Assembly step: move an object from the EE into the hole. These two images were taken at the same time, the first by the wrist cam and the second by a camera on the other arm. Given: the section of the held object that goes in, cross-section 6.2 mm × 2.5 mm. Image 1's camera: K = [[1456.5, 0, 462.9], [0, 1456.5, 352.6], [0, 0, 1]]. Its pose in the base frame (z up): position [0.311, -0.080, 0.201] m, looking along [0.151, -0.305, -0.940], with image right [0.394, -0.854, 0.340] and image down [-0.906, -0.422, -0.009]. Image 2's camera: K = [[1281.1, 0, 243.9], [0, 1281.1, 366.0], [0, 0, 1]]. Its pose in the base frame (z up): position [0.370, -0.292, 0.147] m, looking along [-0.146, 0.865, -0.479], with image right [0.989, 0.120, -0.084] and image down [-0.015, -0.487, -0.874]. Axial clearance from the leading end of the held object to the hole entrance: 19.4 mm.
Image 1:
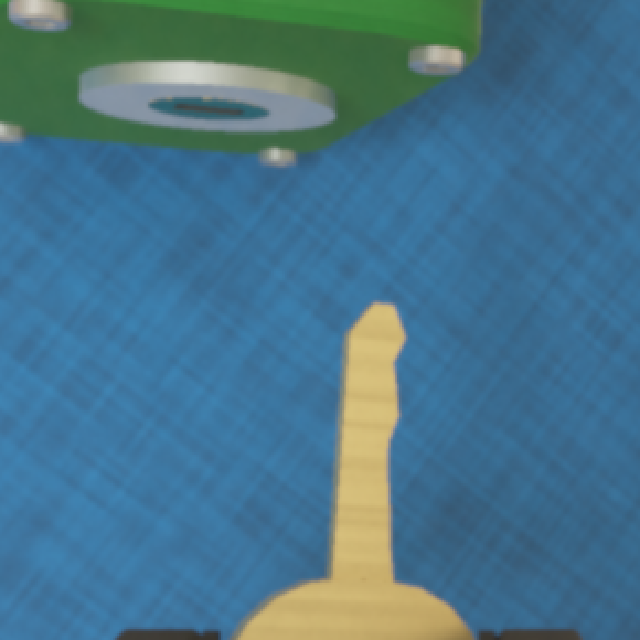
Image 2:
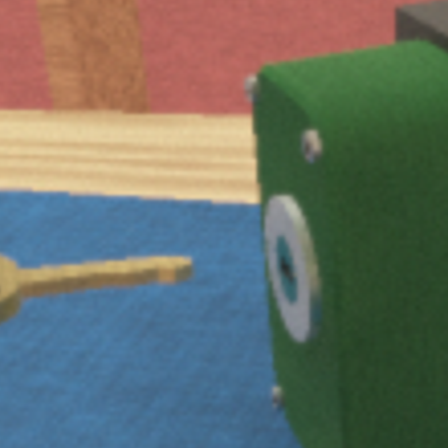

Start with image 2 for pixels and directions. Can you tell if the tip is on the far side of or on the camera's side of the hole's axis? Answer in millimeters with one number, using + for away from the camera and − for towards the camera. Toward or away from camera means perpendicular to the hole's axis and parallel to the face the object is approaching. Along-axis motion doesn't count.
-18.6
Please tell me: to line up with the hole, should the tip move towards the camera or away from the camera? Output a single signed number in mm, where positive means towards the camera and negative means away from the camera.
-18.6
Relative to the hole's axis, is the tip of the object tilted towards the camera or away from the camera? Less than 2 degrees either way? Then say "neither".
neither
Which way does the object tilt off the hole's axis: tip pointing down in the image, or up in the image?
Down
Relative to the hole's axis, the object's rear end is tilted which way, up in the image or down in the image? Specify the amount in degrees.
5 degrees up
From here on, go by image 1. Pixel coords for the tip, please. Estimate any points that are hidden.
(380,306)
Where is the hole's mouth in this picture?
(209,108)
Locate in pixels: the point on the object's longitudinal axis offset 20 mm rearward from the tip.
(366,513)
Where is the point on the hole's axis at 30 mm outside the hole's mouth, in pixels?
(196,408)
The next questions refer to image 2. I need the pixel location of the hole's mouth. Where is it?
(286,269)
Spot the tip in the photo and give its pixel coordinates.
(192,268)
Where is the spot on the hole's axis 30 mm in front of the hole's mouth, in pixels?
(115,303)
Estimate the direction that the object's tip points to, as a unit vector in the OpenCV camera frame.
[0.98, -0.11, 0.18]
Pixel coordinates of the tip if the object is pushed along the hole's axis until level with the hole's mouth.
(311,245)
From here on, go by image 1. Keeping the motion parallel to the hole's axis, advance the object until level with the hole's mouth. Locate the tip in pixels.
(388,106)
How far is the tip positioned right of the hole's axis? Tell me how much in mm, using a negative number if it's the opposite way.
17.5
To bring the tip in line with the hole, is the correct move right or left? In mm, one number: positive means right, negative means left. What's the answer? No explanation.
-17.5
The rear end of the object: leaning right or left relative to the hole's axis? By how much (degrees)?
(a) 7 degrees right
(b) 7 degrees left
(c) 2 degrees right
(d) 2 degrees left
d
